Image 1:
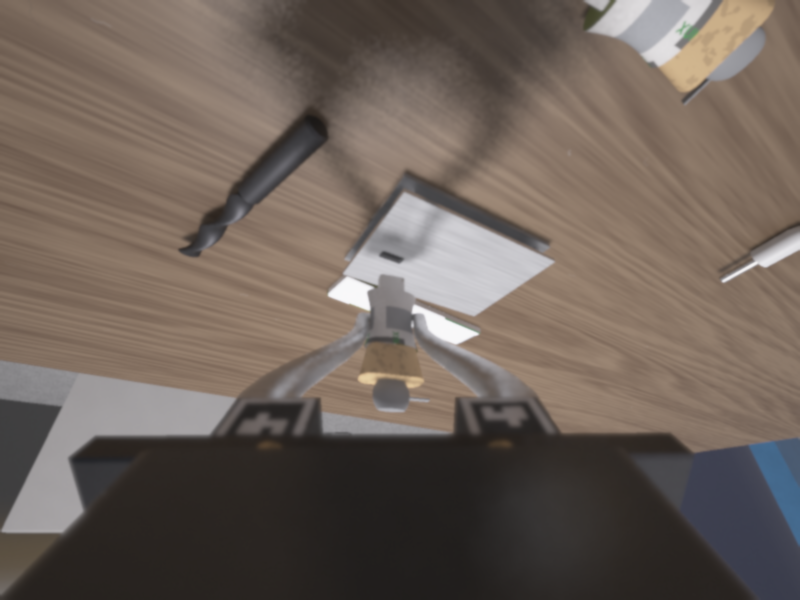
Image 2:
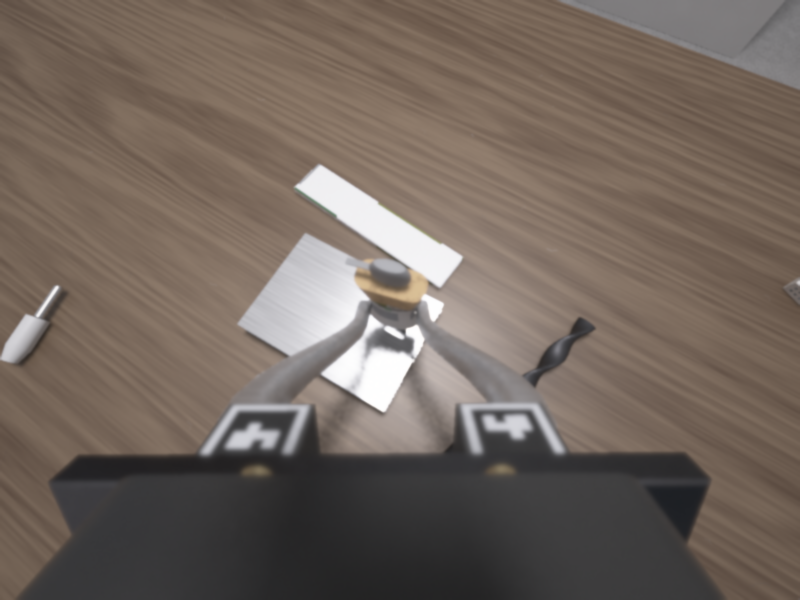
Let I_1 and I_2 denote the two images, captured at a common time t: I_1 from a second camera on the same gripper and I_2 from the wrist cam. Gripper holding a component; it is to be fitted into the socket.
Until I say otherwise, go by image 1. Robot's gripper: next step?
Twist the component 13° clockwise, as seen from its back end. Then guide it straight in.
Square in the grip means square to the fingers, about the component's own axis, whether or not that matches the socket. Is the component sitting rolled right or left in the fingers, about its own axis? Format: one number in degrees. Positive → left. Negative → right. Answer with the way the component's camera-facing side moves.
-17
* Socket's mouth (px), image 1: (391, 257)
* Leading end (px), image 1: (391, 278)
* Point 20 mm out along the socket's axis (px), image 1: (391, 294)
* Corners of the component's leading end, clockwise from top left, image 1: (380, 273), (404, 277), (401, 283), (378, 279)
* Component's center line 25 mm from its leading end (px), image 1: (391, 329)
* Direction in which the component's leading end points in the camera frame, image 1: [-0.01, -0.84, 0.54]
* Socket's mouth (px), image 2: (394, 329)
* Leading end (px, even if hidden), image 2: (394, 322)
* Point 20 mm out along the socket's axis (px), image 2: (393, 316)
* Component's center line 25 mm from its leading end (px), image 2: (392, 302)
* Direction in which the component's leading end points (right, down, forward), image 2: [0.01, 0.35, 0.94]
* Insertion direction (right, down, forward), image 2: [0.01, 0.35, 0.94]
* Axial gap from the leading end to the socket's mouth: 11.7 mm
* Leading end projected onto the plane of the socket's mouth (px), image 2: (395, 329)
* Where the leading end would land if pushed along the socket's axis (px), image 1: (391, 257)
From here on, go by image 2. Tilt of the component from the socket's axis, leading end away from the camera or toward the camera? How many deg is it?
0°
